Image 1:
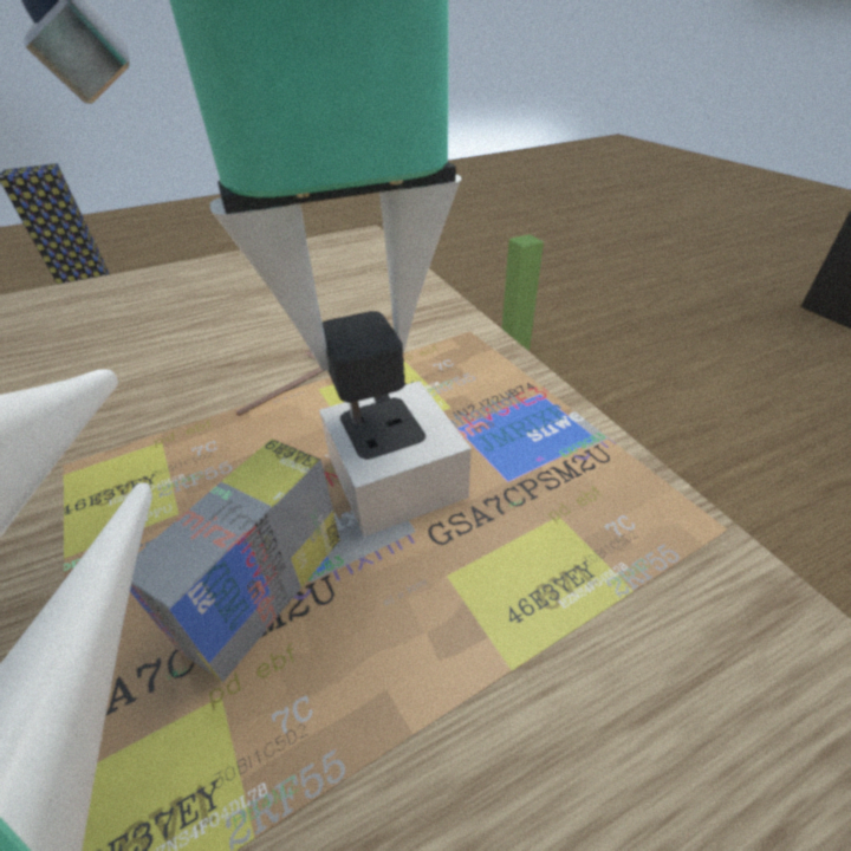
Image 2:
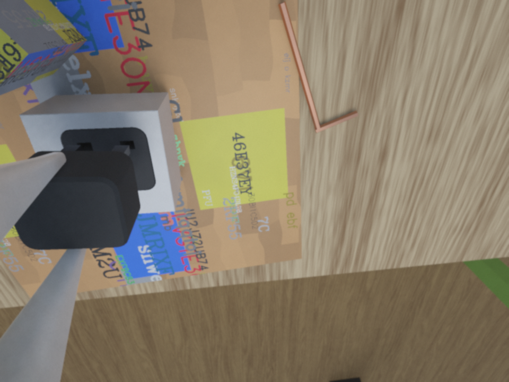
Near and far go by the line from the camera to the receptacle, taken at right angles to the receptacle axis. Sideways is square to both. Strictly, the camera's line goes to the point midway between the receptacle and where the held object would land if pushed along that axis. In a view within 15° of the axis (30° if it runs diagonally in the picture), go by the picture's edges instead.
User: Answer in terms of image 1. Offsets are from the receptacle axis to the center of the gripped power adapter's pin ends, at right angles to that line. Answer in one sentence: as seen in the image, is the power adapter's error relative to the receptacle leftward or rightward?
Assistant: Its error is leftward.
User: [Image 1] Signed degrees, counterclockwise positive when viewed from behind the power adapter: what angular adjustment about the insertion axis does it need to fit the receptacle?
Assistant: +3
